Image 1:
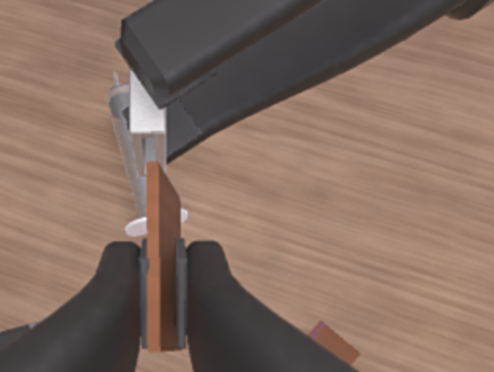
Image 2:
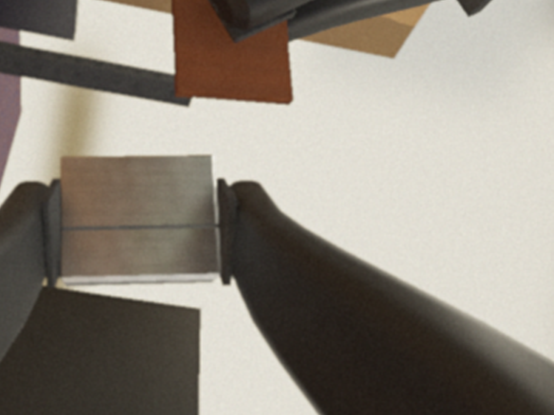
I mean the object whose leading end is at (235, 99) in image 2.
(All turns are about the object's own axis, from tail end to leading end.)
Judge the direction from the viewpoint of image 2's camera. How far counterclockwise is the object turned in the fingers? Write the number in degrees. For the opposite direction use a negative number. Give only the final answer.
-10
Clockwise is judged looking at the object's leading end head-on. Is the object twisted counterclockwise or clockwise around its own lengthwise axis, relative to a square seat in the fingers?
clockwise
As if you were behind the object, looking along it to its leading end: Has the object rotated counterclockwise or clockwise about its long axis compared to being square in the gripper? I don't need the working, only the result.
counterclockwise
